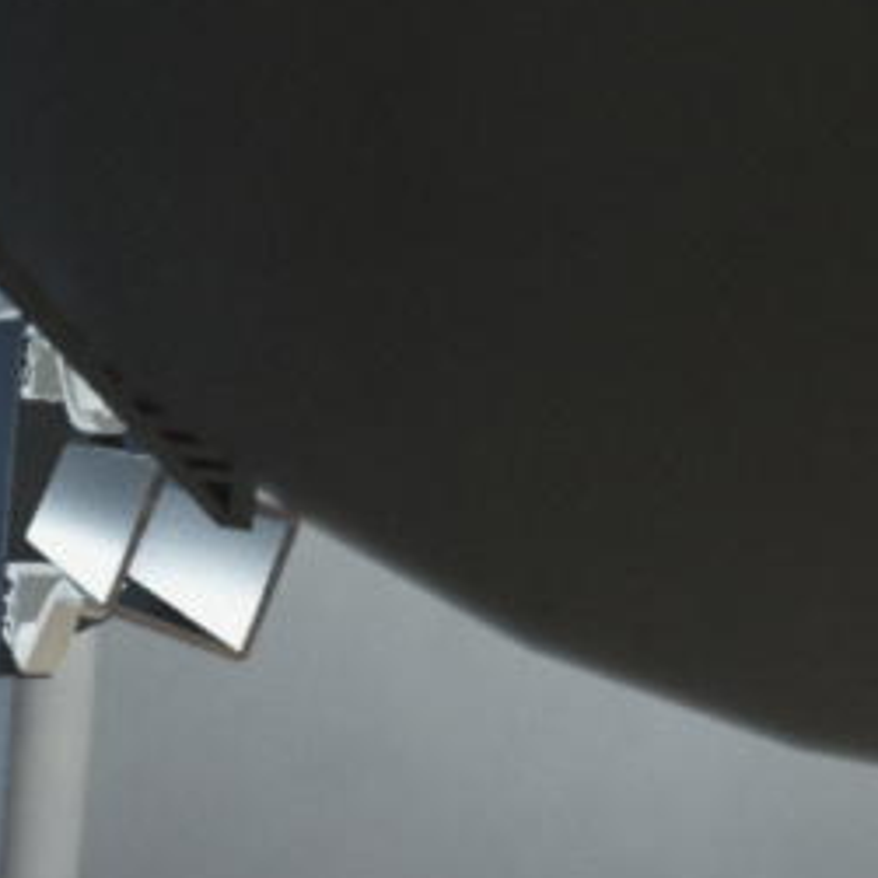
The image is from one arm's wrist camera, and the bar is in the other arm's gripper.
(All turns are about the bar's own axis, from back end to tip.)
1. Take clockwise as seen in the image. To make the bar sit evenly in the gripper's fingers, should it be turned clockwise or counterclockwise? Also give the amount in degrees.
18° counterclockwise

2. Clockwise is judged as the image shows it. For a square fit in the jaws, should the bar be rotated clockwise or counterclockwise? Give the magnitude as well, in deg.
18° counterclockwise

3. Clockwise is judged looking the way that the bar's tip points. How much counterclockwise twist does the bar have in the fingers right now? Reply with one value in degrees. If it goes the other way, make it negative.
18
